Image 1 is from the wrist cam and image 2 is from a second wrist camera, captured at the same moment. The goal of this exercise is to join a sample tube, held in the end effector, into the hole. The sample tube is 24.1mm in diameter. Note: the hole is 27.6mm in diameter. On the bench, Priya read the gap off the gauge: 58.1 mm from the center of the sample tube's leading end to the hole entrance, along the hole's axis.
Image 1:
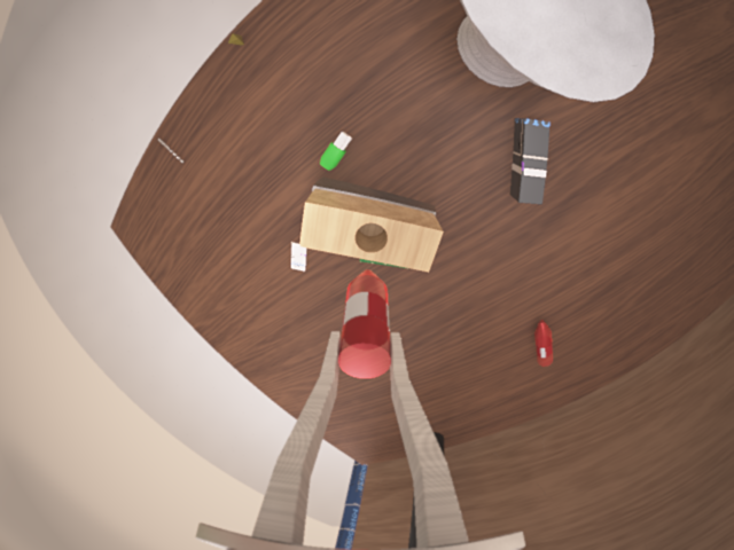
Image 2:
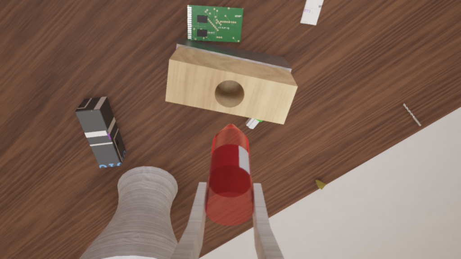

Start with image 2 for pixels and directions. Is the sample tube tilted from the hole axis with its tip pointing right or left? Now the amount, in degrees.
0 degrees
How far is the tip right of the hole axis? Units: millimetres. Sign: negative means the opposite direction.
2
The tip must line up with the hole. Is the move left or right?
Left
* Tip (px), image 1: (367, 273)
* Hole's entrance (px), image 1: (371, 238)
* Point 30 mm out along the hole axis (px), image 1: (371, 254)
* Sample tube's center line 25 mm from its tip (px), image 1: (367, 295)
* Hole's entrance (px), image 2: (229, 94)
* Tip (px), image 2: (230, 127)
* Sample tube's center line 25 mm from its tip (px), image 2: (230, 146)
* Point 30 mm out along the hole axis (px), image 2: (228, 109)
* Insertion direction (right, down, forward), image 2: [0.01, -0.53, 0.85]
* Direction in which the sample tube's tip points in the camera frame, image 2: [0.01, -0.53, 0.85]
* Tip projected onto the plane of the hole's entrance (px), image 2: (231, 94)
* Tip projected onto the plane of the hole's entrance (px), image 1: (368, 237)
